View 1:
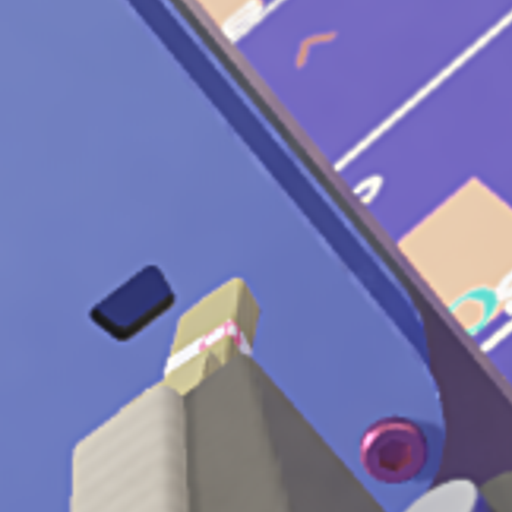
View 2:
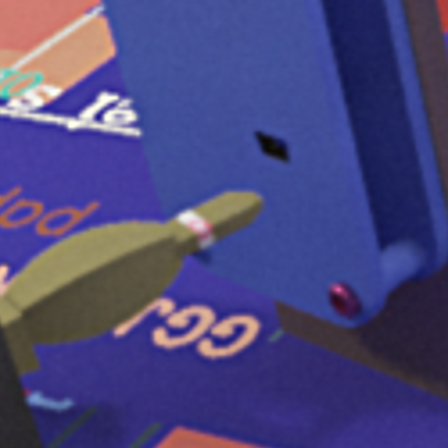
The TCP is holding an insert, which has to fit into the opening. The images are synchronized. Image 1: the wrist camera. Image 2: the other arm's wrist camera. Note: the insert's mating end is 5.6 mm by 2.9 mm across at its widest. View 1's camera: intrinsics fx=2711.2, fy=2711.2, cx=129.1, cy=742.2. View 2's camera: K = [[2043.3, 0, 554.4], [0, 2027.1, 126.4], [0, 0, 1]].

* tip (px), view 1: (227, 295)
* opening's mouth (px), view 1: (134, 305)
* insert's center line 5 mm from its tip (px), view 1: (218, 332)
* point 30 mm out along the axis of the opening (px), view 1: (134, 492)
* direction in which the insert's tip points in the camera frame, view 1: [0.15, -0.63, 0.76]
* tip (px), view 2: (258, 199)
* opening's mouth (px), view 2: (273, 147)
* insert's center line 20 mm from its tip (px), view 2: (115, 271)
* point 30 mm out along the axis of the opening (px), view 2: (89, 261)
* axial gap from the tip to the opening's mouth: 10 mm
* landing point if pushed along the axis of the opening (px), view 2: (315, 162)
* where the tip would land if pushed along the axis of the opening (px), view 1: (223, 241)
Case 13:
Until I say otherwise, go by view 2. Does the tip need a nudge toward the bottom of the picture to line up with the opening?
no
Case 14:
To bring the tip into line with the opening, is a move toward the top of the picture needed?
yes
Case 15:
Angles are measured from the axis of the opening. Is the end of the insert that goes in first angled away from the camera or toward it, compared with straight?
toward
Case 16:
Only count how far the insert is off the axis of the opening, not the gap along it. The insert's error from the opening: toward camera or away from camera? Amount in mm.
Toward camera, 7 mm.
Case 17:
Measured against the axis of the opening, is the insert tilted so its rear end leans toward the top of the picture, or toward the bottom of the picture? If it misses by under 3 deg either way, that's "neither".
up
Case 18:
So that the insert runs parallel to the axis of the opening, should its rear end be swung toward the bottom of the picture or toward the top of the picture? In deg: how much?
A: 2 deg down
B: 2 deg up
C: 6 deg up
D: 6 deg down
D
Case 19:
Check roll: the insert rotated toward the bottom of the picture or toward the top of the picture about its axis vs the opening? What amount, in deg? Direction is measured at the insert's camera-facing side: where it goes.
0 deg
